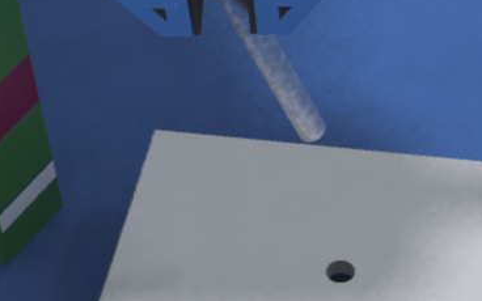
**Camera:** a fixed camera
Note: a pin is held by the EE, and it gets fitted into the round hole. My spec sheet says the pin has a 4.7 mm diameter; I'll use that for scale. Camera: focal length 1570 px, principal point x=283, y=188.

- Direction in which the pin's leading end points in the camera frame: [0.35, 0.54, 0.77]
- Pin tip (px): x=312, y=130
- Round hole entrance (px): x=340, y=271

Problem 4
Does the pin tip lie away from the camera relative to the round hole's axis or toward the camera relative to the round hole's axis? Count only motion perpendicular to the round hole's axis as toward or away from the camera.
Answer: Away

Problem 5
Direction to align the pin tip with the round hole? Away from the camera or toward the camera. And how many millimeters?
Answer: Toward, 6.0 mm
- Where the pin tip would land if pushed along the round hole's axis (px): x=317, y=246

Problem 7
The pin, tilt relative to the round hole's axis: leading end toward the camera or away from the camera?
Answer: Away

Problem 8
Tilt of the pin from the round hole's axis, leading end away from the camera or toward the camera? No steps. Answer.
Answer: Away

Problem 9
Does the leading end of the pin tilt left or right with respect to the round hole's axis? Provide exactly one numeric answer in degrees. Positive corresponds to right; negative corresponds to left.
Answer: 17.9

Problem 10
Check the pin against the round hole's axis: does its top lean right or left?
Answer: Left
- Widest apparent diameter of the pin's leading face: 28 px
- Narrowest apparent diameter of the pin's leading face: 21 px
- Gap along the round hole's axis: 29.6 mm
